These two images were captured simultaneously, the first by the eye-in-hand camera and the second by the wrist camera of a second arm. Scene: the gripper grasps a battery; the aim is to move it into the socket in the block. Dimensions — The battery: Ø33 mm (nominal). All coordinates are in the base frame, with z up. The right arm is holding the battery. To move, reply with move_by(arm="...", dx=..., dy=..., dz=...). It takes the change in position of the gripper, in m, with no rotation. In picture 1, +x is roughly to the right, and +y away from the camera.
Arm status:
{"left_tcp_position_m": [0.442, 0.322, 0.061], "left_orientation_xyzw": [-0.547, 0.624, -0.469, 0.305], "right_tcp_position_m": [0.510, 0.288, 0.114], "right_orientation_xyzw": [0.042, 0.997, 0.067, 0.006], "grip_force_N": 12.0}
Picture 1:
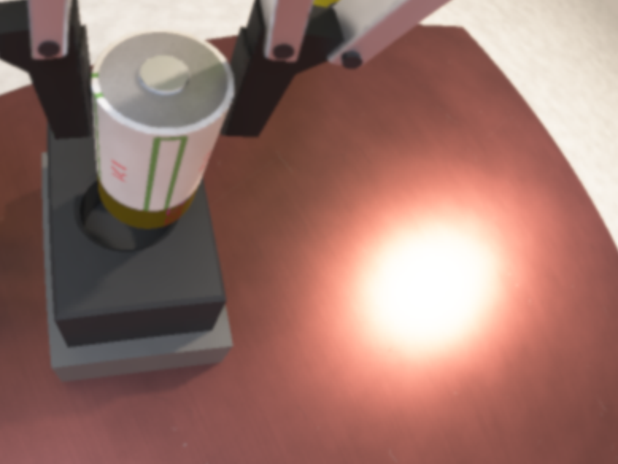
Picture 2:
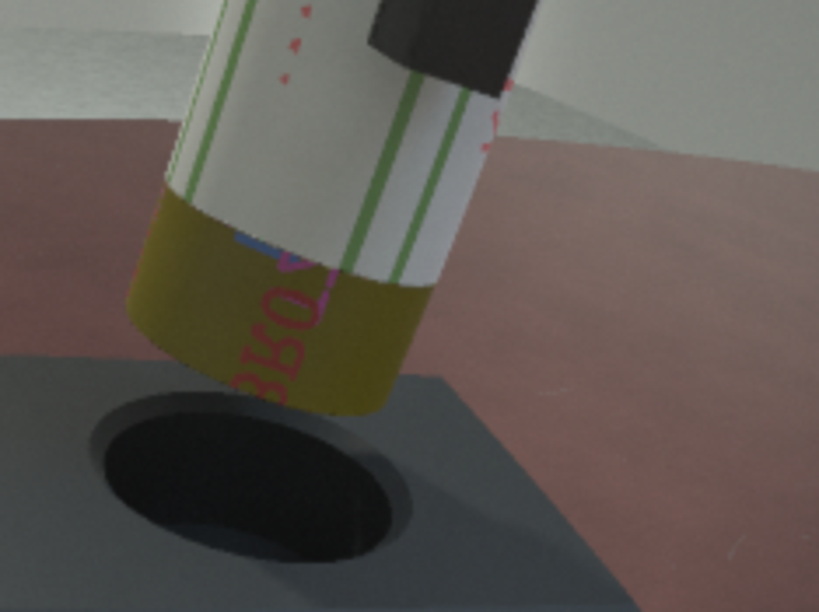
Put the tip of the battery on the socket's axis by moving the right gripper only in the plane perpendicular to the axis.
move_by(arm="right", dx=-0.007, dy=0.000, dz=0.000)
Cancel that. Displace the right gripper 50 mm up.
move_by(arm="right", dx=0.000, dy=0.000, dz=0.050)
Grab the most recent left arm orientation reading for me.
[-0.547, 0.624, -0.469, 0.305]
